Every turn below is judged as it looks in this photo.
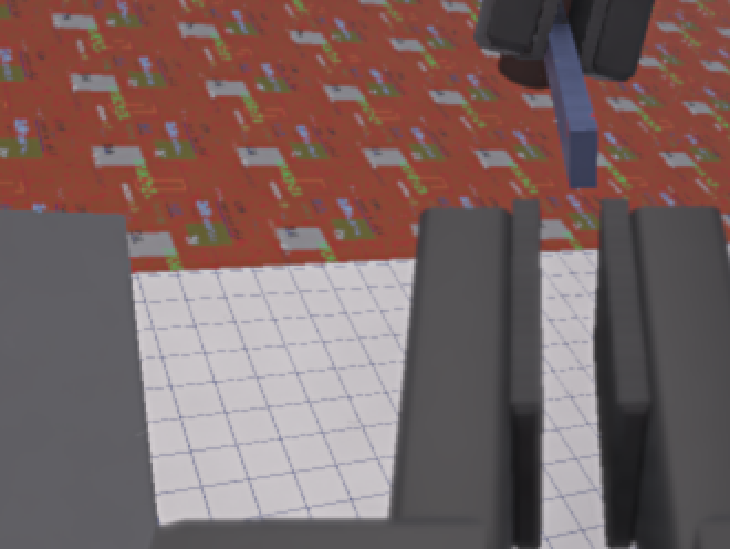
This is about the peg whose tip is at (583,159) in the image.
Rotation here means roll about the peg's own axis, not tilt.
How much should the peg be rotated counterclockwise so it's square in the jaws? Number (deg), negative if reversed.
-18
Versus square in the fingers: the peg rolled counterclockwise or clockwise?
counterclockwise
